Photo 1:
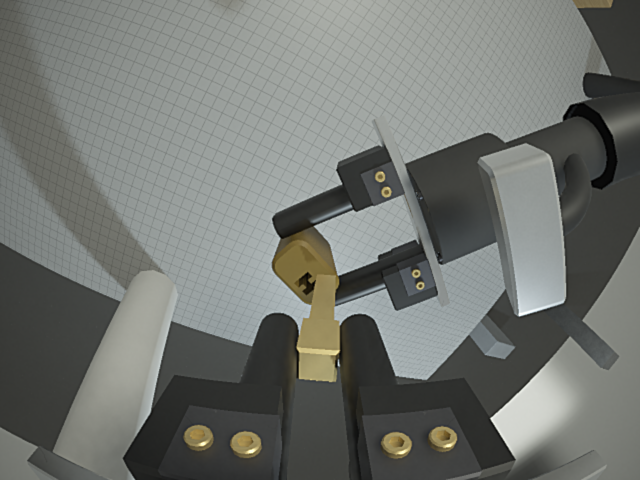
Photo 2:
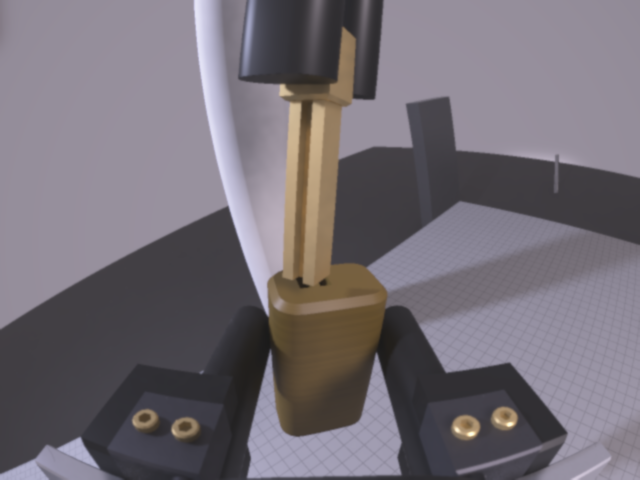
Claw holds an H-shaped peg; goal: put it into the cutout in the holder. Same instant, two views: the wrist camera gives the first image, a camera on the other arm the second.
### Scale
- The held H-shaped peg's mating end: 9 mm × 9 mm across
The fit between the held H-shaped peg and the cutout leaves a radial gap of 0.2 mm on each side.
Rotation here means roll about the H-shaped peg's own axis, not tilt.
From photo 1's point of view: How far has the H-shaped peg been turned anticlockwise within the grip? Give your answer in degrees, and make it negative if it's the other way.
-2
